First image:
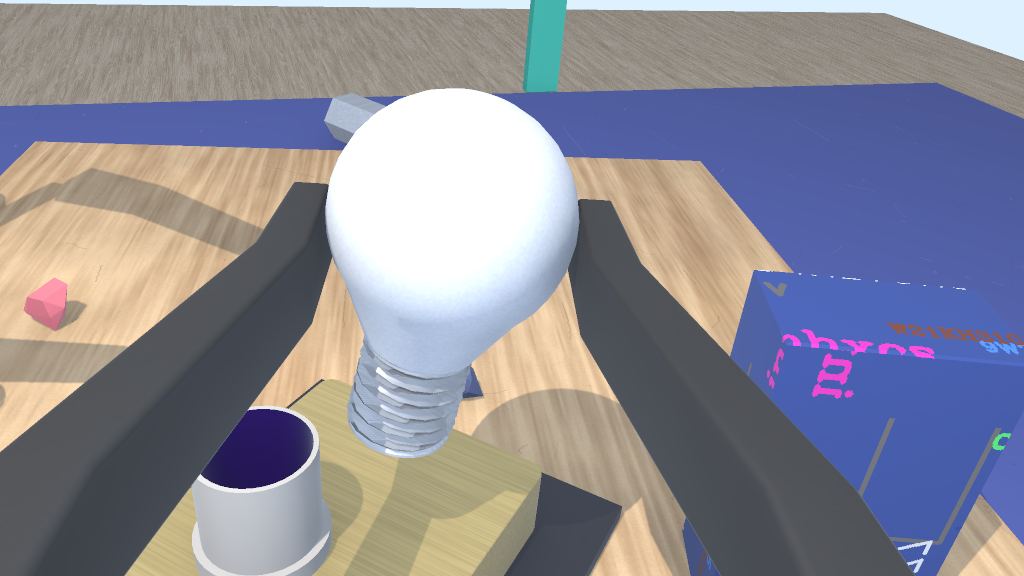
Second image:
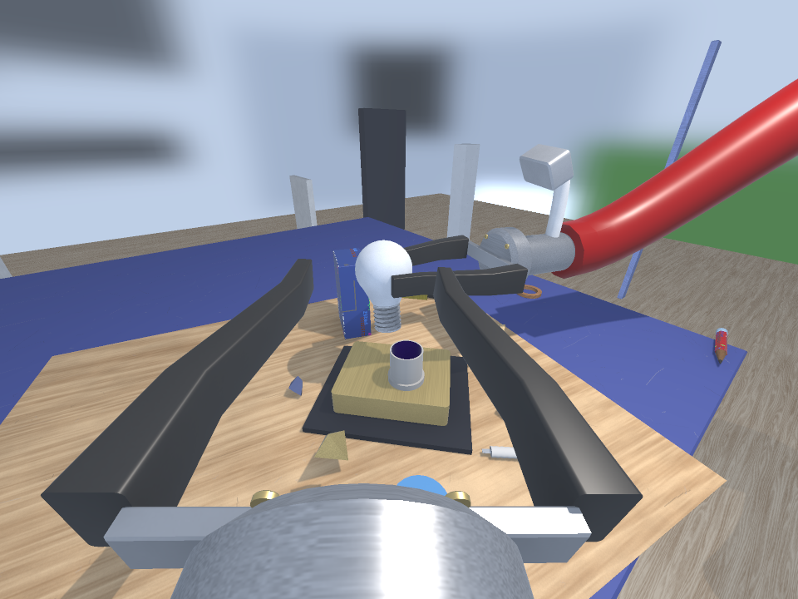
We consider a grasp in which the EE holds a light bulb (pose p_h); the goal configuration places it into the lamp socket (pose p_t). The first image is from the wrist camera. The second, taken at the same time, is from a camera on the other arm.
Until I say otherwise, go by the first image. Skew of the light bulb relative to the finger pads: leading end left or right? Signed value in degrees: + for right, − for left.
-11
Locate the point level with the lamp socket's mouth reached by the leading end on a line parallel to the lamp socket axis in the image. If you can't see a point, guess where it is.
(398, 434)
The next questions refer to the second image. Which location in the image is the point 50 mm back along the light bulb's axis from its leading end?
(384, 277)
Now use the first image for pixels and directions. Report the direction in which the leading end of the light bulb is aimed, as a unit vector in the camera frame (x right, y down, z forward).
[-0.27, 0.83, 0.49]
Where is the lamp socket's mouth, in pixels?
(254, 446)
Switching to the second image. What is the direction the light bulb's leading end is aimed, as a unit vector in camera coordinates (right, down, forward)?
[0.06, 0.95, 0.30]
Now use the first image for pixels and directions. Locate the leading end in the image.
(398, 422)
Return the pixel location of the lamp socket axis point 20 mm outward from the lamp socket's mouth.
(247, 378)
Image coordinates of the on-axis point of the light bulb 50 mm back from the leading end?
(445, 246)
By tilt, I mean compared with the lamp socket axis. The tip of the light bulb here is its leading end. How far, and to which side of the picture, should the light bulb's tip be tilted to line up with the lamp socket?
11° to the right
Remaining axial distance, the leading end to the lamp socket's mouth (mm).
3.9 mm
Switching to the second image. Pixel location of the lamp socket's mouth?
(406, 349)
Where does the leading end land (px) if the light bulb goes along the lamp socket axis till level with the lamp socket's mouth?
(388, 331)
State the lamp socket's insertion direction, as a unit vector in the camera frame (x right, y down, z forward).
[0.00, 0.88, 0.47]
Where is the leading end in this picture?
(388, 327)
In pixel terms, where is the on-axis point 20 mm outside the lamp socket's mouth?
(407, 330)
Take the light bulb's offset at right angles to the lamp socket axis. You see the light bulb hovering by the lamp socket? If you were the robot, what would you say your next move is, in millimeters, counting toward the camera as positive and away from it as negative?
+29.0 mm
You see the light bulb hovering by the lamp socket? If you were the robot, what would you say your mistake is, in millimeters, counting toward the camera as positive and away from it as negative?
-29.0 mm
